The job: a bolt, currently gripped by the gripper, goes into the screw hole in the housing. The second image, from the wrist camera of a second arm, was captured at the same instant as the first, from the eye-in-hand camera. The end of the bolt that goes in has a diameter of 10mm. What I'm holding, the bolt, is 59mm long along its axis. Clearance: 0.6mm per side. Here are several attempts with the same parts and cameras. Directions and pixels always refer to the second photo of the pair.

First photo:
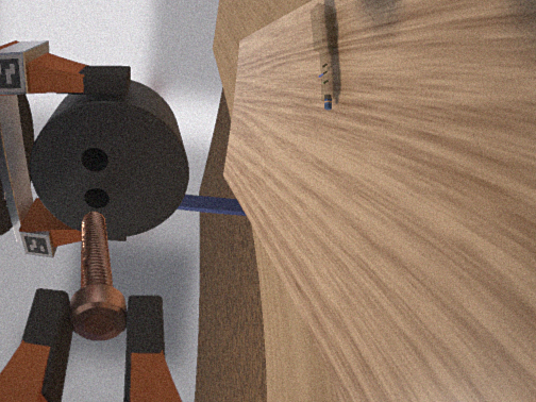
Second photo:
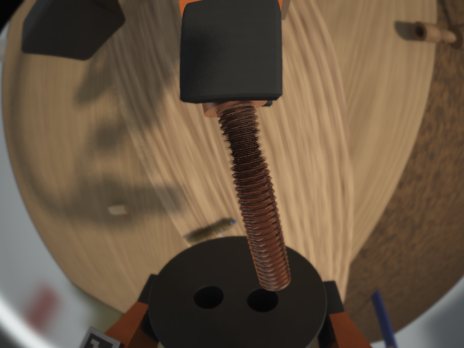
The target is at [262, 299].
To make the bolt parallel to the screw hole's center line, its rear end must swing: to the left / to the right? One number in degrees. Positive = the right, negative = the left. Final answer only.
13

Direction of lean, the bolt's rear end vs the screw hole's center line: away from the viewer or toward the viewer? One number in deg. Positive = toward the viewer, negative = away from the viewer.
-8

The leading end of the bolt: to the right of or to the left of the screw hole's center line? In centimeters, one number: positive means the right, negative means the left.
0.39
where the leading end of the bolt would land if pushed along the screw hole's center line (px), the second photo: [273, 299]
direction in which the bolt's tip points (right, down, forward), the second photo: [0.22, 0.94, 0.25]

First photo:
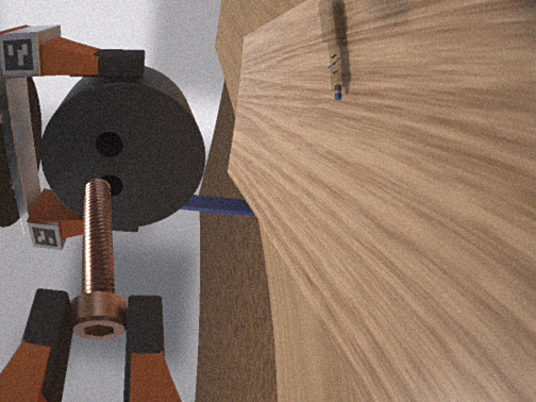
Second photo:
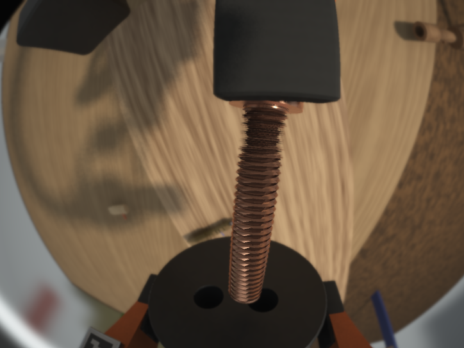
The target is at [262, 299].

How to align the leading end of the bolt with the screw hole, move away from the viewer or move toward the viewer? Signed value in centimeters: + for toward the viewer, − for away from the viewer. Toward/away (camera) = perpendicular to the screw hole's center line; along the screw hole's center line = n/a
-0.37

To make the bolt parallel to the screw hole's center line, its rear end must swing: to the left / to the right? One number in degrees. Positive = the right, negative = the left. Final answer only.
-7

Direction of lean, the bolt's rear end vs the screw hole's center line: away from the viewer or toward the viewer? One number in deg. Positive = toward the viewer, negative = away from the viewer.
-6

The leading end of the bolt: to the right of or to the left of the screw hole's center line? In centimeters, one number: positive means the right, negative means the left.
-0.58
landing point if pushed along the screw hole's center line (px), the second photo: [245, 308]
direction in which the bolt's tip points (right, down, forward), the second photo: [-0.11, 0.95, 0.30]
